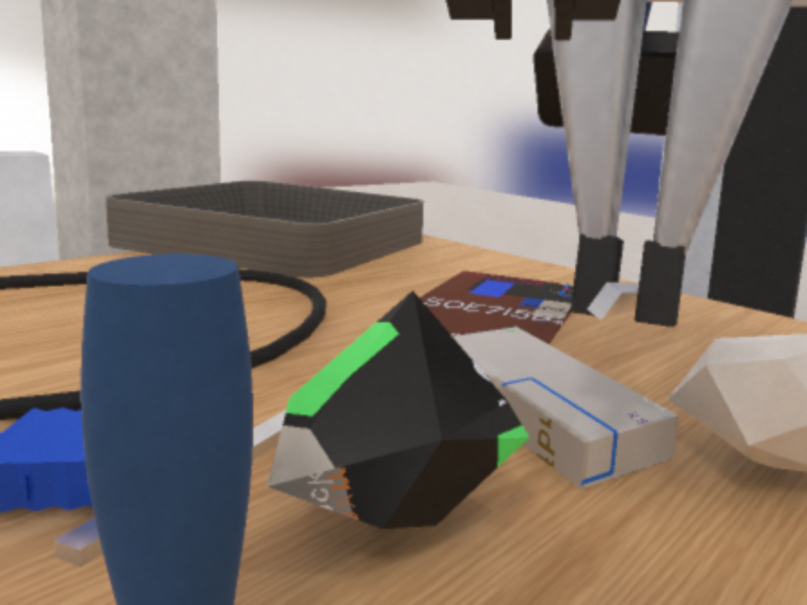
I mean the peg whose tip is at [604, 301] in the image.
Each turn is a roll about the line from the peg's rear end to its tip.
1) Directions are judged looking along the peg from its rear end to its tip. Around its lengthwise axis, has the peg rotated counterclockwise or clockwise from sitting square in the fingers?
Counterclockwise
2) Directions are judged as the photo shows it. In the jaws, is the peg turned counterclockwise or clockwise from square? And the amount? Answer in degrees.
29 degrees clockwise
